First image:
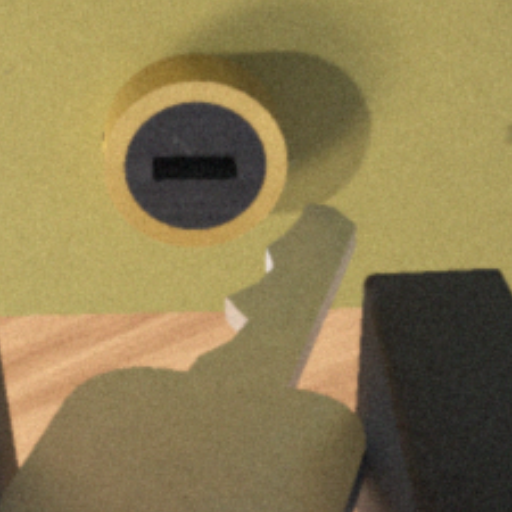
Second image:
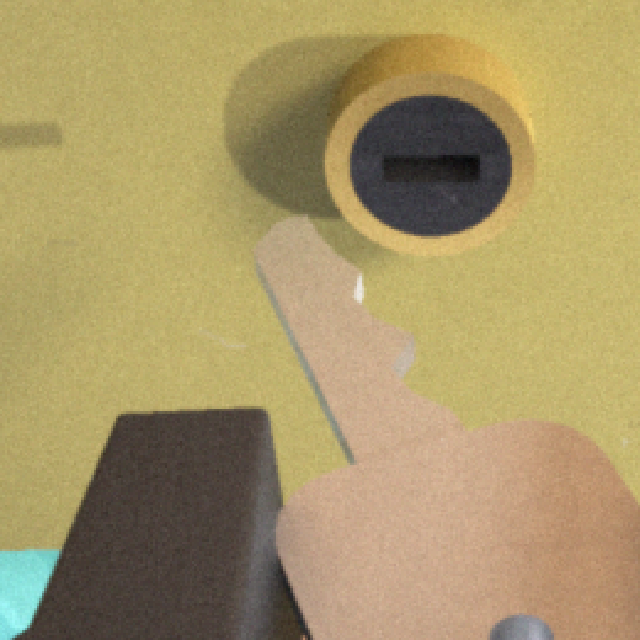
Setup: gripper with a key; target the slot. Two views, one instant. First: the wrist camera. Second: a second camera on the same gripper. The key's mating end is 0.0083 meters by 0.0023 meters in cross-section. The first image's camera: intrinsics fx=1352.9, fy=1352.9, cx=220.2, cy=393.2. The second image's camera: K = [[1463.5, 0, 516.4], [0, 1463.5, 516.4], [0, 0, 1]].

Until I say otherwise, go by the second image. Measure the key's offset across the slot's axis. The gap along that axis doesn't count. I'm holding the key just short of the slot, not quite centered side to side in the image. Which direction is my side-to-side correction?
Rightward.

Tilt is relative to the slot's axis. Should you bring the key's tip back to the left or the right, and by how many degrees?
The right, 20°
